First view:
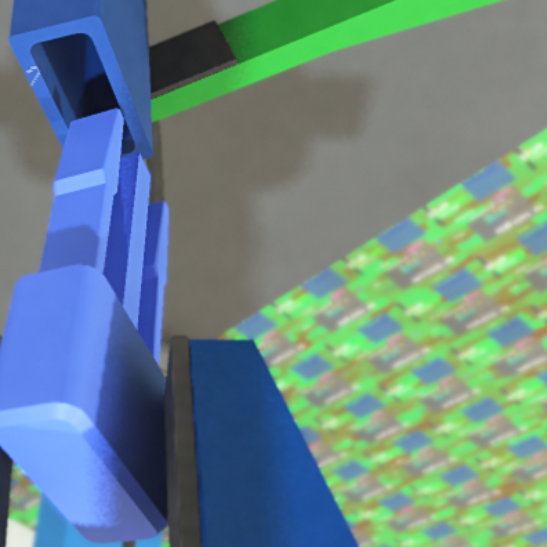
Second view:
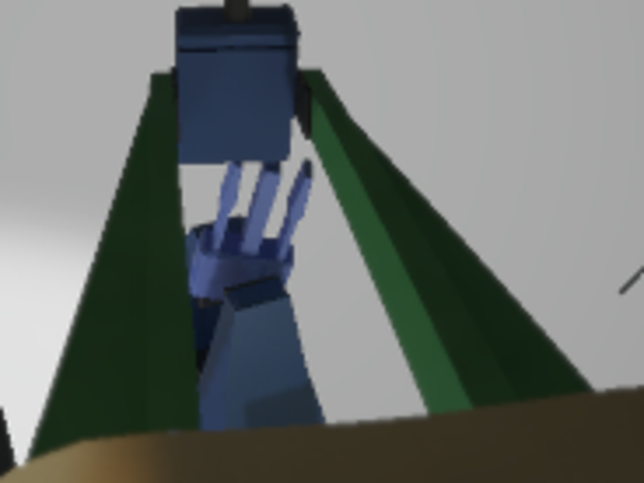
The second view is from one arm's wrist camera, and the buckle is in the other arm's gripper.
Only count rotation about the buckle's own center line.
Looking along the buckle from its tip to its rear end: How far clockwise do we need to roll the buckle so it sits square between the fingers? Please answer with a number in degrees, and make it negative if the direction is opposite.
-23
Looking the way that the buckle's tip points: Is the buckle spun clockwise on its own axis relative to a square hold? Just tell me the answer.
No
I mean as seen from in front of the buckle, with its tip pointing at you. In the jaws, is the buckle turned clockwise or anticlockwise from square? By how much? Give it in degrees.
Clockwise, 23°
